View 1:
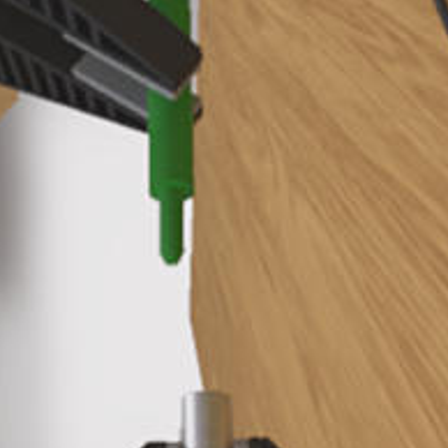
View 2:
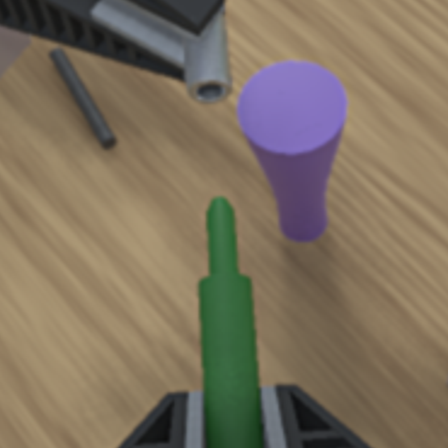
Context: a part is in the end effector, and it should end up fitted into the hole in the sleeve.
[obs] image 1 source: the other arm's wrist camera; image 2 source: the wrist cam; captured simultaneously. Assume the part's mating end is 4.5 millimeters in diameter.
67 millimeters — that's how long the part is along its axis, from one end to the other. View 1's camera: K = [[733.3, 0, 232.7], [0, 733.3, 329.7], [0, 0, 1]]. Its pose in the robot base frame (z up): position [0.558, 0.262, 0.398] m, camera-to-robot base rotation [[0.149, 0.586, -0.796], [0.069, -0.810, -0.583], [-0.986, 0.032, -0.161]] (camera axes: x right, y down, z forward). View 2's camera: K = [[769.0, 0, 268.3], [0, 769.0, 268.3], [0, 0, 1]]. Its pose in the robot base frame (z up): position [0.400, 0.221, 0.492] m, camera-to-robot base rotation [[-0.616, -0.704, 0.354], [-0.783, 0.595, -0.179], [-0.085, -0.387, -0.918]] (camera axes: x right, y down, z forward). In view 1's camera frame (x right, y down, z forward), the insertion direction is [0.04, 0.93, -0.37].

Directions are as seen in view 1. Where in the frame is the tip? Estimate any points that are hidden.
(171, 264)
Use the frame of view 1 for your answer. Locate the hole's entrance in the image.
(206, 396)
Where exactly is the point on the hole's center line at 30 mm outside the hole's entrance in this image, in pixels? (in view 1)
(202, 225)
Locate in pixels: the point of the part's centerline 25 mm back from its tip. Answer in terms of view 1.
(170, 135)
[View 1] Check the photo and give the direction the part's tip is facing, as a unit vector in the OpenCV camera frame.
[0.04, 0.94, -0.35]
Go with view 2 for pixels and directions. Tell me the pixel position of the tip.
(219, 199)
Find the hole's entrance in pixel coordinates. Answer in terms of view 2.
(210, 92)
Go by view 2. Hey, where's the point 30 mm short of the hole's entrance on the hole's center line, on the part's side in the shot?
(225, 255)
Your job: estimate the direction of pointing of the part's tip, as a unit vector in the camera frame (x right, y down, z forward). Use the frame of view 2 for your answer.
[-0.08, -0.93, 0.35]
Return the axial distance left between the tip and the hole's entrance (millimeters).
22.8 mm
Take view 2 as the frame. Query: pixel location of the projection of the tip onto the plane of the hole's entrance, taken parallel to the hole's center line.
(208, 74)
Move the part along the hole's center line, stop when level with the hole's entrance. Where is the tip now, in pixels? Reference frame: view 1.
(172, 397)
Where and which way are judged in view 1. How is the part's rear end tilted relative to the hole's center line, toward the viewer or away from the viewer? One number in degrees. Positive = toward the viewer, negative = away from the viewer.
1.3
